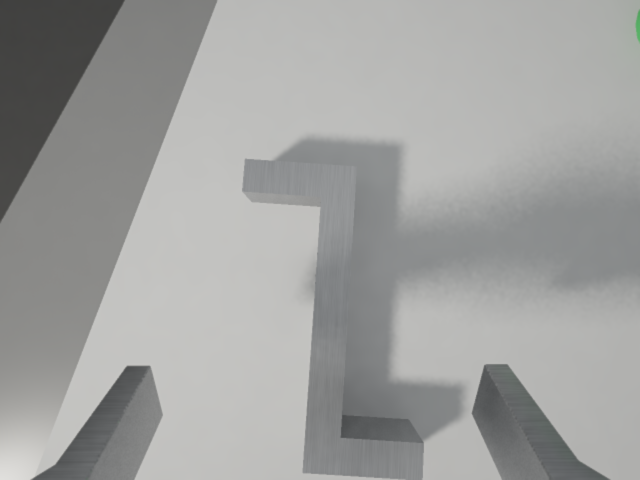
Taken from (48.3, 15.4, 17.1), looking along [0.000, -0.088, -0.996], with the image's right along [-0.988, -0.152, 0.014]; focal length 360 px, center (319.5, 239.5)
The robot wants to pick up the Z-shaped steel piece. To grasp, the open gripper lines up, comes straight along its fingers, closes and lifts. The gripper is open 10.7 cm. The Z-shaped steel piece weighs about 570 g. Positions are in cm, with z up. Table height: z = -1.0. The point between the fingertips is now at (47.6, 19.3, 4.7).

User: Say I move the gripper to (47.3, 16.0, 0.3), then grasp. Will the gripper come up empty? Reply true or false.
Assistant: false

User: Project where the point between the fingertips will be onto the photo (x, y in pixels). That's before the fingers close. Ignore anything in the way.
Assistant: (333, 287)

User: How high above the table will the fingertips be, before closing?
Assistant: 1.3 cm
